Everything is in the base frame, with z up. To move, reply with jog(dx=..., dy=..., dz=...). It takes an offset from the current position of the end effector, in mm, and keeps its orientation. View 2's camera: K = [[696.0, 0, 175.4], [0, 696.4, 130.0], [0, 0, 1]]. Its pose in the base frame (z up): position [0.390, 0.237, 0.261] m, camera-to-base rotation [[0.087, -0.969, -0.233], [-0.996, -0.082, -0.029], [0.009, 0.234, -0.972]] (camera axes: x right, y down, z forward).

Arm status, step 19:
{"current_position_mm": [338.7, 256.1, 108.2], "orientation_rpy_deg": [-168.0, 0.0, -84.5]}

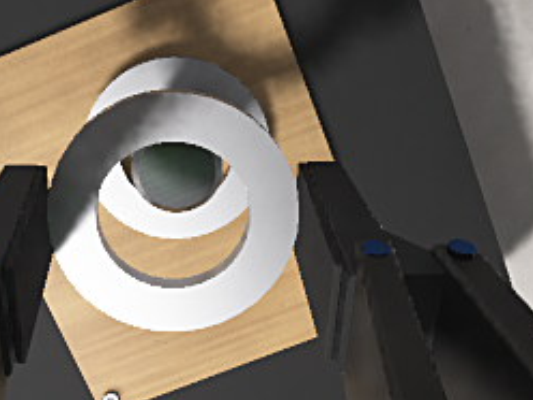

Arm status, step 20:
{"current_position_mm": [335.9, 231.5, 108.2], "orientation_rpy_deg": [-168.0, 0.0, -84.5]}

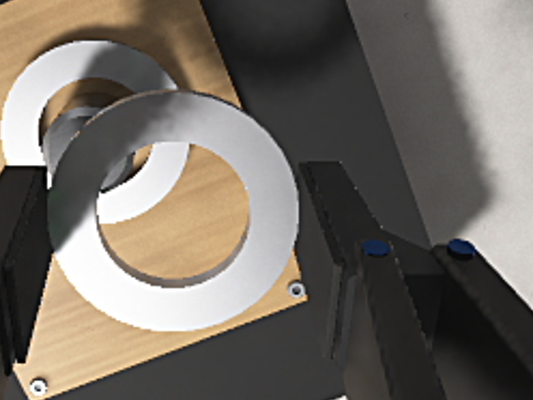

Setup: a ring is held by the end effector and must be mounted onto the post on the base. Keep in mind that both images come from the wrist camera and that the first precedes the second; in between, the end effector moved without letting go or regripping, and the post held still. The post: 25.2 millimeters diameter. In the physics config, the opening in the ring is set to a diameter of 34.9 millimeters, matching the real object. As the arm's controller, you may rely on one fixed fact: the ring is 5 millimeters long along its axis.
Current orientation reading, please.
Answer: [-168.0, 0.0, -84.5]

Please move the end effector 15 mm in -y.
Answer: jog(dx=0.0, dy=-15.0, dz=0.0)

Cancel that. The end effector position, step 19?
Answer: [338.7, 256.1, 108.2]
